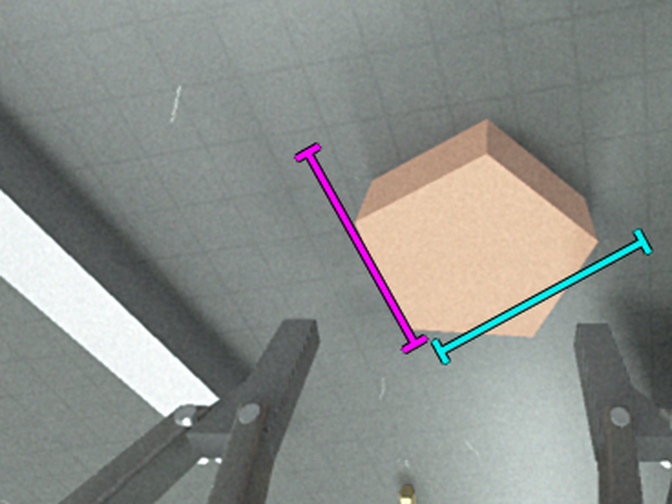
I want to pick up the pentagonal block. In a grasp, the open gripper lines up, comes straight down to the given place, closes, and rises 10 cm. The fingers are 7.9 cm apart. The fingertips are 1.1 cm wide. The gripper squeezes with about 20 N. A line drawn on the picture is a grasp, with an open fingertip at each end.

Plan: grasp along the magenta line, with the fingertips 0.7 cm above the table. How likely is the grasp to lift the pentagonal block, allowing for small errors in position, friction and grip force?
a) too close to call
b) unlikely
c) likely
b
